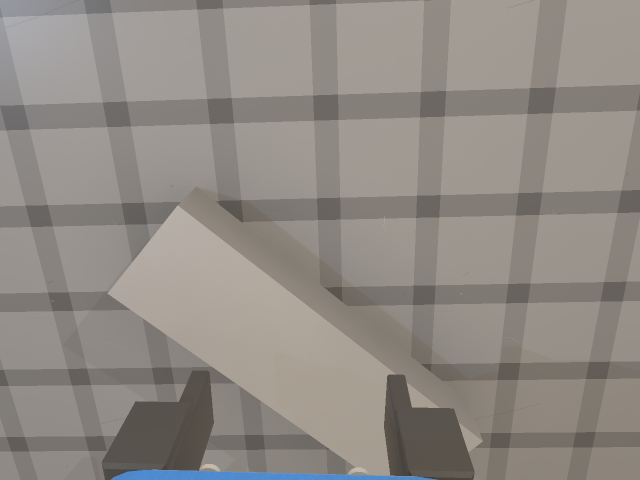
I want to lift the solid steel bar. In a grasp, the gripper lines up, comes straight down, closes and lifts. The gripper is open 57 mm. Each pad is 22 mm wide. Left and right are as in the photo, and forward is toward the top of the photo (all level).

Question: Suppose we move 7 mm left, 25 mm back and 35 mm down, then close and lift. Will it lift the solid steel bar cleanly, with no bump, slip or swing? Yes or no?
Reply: No

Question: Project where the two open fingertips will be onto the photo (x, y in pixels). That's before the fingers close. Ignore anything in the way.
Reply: (219, 392) and (358, 395)

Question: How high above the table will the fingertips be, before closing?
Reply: 15 mm
